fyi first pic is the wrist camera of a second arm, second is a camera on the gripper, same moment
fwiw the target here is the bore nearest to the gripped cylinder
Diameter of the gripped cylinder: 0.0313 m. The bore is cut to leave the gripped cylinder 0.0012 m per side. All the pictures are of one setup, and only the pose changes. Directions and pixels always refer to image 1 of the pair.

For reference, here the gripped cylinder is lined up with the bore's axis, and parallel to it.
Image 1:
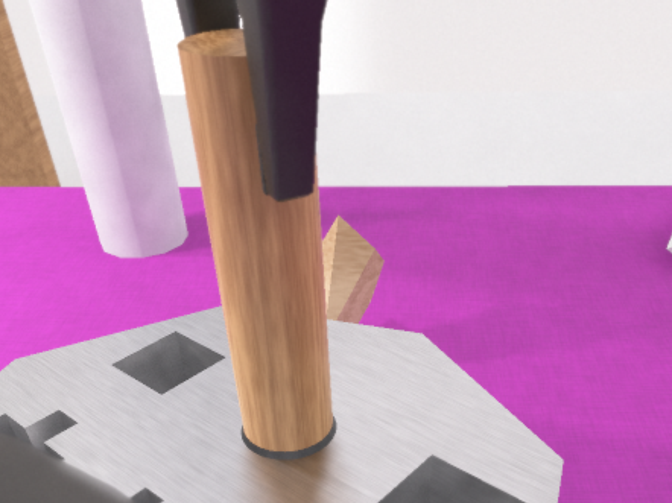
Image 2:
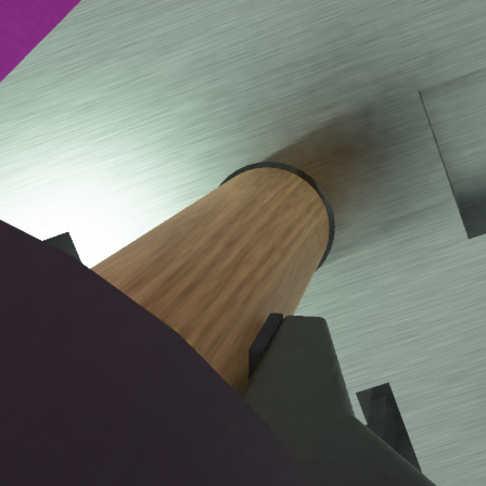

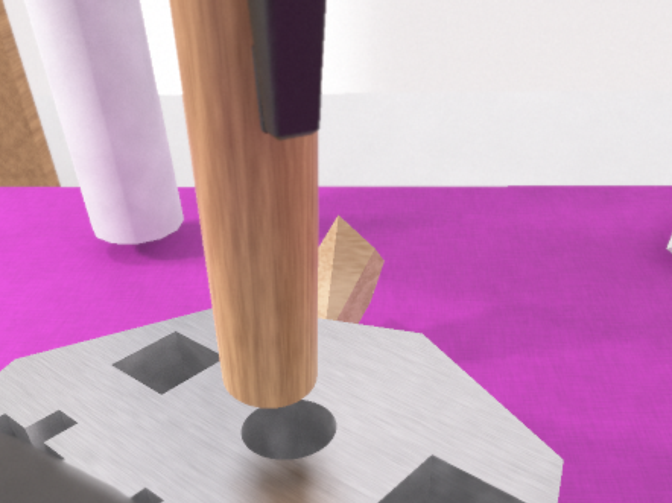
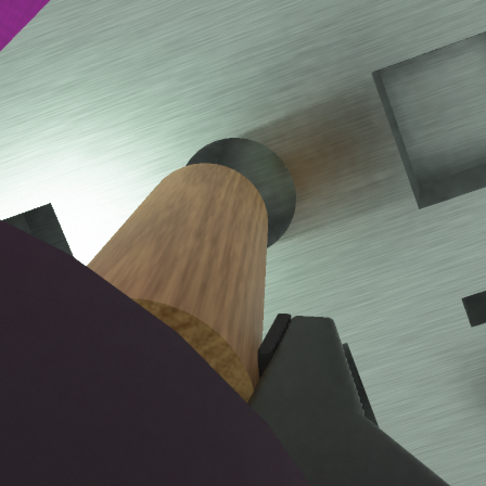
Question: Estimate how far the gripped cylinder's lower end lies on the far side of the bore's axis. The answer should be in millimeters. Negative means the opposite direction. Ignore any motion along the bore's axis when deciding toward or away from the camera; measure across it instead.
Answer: 2
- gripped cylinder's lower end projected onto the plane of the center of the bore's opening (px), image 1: (277, 426)
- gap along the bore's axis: 22 mm

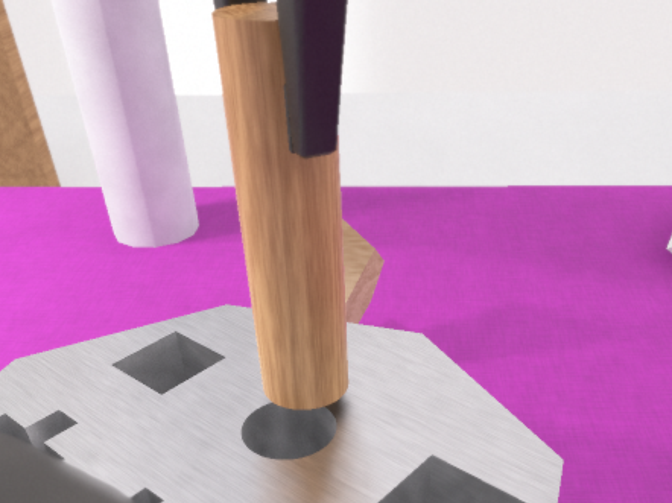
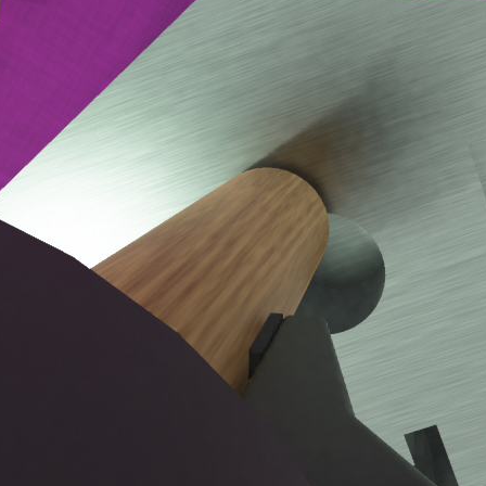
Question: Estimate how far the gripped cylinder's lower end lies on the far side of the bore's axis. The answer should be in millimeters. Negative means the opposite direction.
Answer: 17
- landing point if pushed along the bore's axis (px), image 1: (307, 396)
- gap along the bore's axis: 6 mm

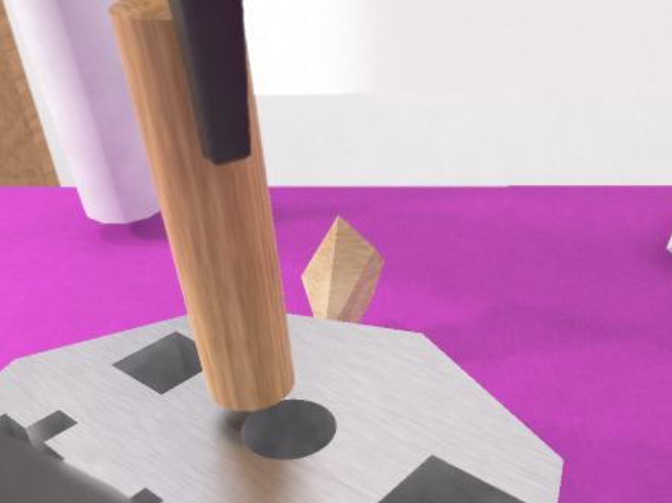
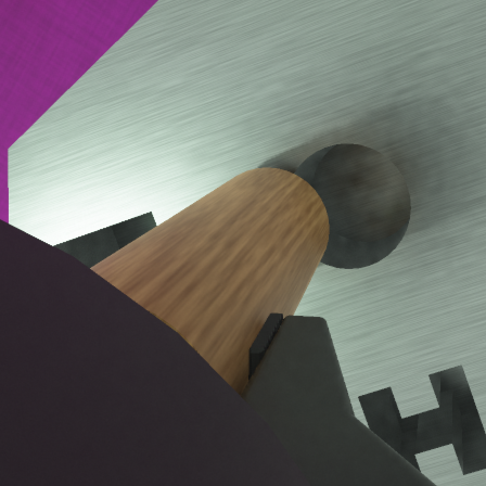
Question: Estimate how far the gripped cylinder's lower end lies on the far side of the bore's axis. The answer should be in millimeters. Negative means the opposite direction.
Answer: 17
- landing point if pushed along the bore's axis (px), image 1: (255, 403)
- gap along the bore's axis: 10 mm

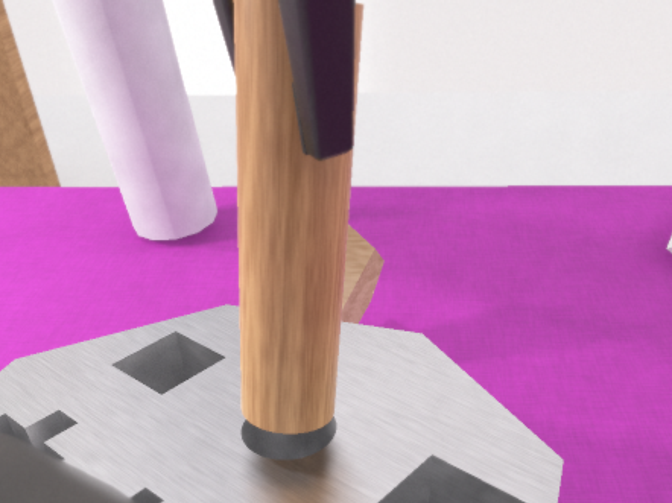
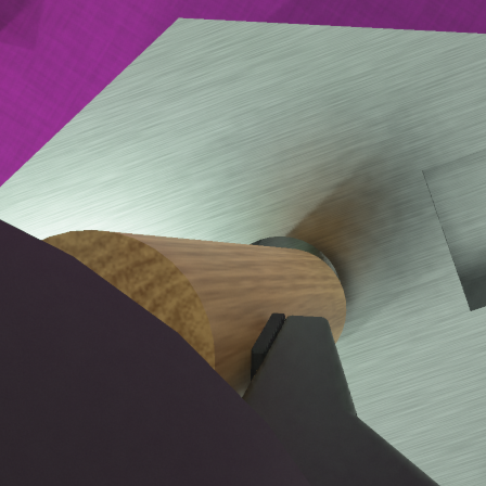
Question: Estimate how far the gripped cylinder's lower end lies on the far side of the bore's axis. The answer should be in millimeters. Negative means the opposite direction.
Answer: -3
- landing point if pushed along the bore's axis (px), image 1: (291, 433)
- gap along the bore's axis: 11 mm
